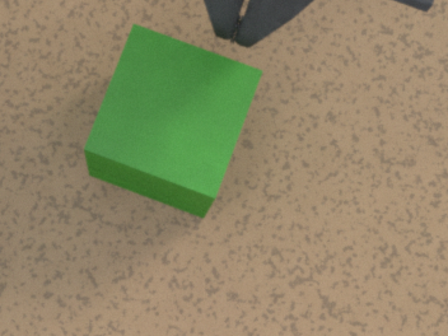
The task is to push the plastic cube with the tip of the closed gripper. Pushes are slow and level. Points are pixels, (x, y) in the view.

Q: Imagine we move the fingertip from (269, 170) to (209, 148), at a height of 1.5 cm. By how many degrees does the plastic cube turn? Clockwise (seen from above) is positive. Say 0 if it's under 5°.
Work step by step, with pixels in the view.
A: In the view, it goes mostly left.
The center of mass is at (170, 126). Projected to the push's height, it's at (169, 133).
The push's line passes through the center of mass.
Pushing left, through the center of mass, slides it with almost no turn.
Answer: 0
